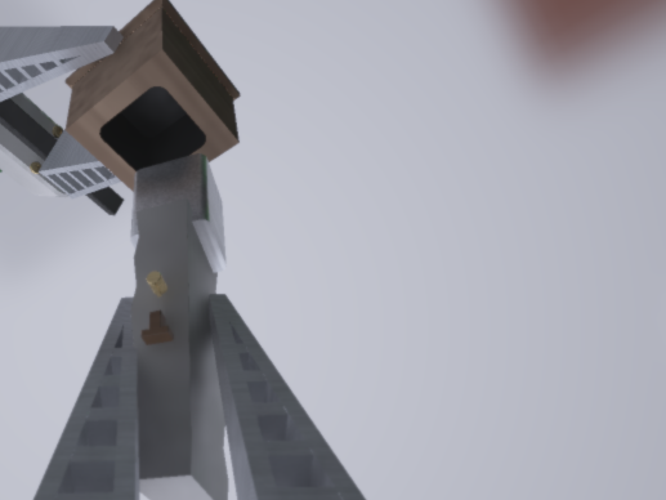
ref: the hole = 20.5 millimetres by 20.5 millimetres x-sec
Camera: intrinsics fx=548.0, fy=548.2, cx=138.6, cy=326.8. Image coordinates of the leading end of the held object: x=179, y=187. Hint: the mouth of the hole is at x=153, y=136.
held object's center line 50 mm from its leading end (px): x=180, y=363
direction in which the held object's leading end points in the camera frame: [0.04, -0.84, 0.55]
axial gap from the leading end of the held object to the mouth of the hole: 9.8 mm
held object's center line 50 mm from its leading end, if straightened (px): x=185, y=357
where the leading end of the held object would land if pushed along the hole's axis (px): x=178, y=162

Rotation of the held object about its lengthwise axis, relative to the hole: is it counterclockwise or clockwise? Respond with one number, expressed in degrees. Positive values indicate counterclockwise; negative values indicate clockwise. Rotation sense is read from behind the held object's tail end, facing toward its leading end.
-20.0

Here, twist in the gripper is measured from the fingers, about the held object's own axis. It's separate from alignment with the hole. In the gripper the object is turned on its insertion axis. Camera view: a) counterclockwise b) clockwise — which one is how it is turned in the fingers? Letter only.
a

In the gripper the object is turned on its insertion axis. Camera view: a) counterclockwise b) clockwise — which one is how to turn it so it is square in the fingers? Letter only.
b

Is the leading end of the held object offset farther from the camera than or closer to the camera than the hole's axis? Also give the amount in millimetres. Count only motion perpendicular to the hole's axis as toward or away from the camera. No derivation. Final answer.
farther, 8.0 mm

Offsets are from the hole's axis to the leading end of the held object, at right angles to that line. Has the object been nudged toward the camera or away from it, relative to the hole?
Away from it

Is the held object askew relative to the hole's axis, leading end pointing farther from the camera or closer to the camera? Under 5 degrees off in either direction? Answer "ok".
ok

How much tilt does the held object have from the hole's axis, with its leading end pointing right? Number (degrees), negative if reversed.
1.2

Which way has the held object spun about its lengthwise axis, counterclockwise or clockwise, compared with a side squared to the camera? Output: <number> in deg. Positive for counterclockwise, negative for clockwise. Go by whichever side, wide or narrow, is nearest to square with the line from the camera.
17.3
